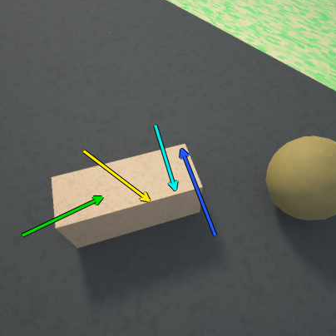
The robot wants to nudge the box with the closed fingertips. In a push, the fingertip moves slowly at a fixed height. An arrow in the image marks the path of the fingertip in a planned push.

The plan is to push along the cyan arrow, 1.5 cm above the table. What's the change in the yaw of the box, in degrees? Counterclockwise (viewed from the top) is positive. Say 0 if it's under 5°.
-26
